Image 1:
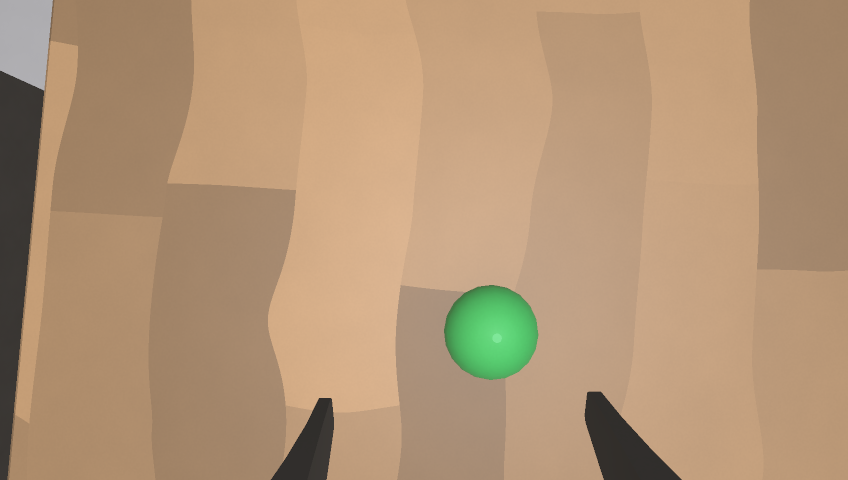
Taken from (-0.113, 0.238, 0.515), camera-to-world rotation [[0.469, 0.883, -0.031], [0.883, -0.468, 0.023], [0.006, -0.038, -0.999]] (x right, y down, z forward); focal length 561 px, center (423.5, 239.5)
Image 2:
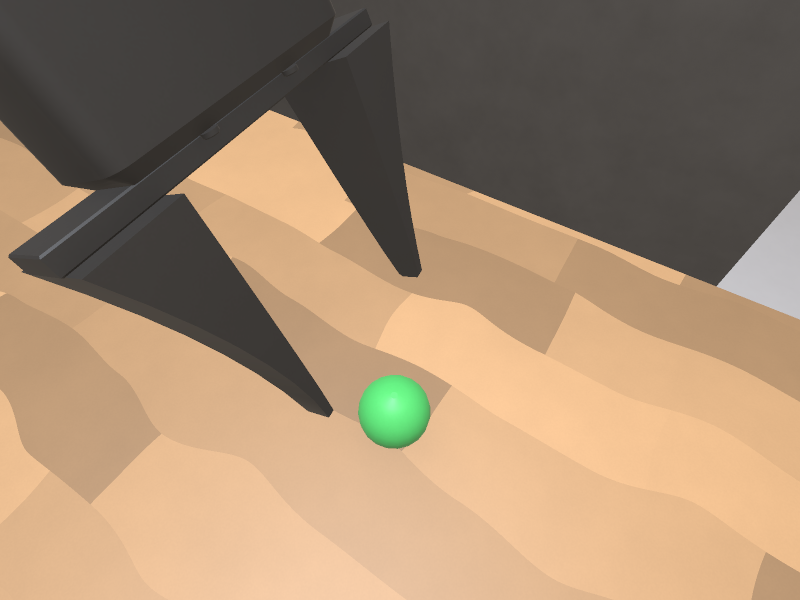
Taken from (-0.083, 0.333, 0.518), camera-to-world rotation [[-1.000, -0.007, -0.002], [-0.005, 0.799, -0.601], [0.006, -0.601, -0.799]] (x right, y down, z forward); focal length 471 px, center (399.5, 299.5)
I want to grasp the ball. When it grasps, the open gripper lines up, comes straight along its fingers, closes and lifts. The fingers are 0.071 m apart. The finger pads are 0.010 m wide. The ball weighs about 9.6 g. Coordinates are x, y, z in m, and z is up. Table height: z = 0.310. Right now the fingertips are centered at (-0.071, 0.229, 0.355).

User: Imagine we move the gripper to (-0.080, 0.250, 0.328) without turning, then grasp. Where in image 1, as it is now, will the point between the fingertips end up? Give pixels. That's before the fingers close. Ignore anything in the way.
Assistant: (498, 331)

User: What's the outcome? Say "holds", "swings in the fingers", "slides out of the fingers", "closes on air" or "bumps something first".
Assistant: holds
